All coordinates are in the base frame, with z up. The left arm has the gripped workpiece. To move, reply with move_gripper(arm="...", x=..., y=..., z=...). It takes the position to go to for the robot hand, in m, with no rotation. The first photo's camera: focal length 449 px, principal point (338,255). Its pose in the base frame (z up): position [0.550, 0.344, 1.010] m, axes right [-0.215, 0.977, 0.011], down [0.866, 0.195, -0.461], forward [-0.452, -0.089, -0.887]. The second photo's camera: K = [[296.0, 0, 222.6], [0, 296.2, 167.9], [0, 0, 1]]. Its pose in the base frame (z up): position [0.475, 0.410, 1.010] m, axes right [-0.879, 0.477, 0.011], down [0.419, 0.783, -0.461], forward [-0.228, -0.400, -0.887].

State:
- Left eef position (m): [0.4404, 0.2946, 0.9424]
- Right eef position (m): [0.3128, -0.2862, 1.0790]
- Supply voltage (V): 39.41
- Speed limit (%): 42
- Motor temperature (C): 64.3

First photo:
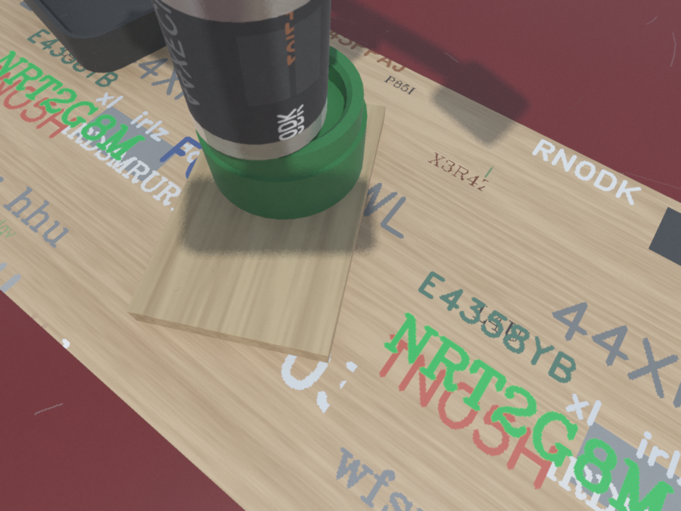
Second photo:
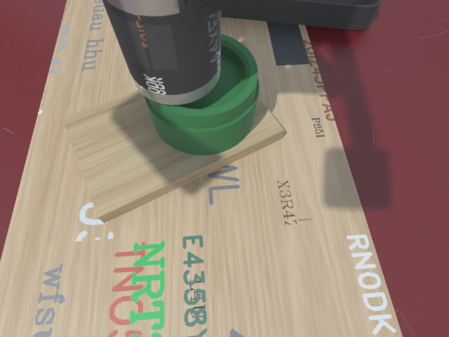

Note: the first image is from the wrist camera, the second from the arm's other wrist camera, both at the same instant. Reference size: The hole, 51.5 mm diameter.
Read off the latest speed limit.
42%

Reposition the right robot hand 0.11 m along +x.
move_gripper(arm="right", x=0.4228, y=-0.2862, z=1.0790)

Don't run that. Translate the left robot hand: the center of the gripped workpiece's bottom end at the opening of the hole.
move_gripper(arm="left", x=0.4275, y=0.2975, z=0.9401)
